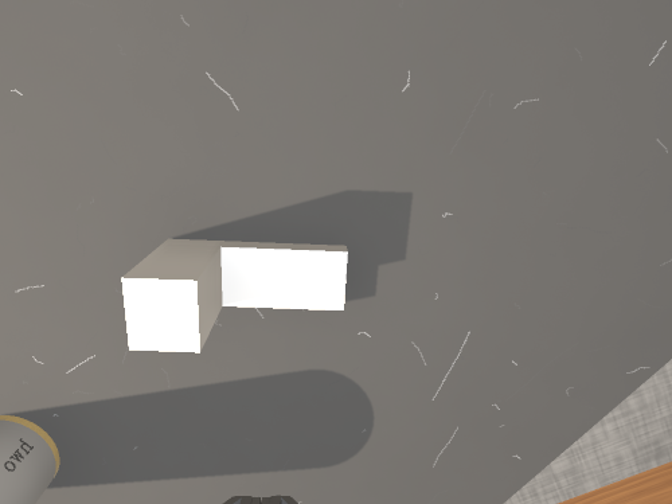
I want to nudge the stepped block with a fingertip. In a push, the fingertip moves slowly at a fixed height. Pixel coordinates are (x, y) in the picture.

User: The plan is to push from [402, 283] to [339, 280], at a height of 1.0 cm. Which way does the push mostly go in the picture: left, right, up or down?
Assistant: left

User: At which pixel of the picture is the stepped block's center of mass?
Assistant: [214, 285]

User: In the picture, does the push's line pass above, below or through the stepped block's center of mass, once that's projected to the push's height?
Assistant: Through it

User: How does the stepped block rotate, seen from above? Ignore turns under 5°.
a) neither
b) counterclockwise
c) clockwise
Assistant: a
